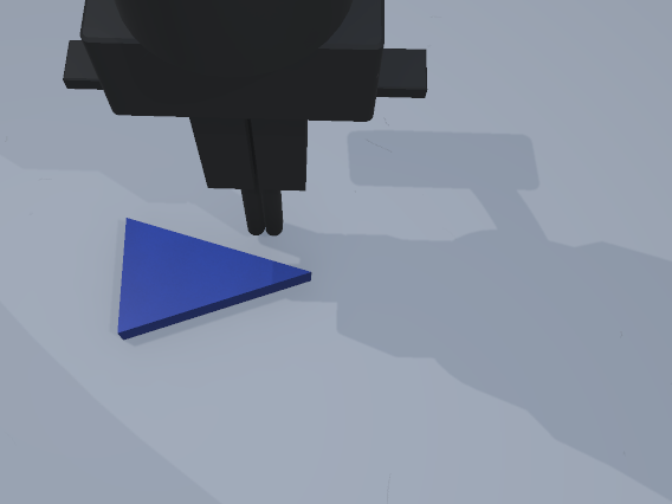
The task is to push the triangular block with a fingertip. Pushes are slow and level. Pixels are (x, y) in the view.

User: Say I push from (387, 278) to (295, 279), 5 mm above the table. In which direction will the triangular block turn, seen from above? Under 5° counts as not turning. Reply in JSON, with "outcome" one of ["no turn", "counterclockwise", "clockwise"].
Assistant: {"outcome": "no turn"}

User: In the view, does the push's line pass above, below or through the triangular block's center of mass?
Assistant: Through it

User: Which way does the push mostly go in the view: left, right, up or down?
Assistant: left
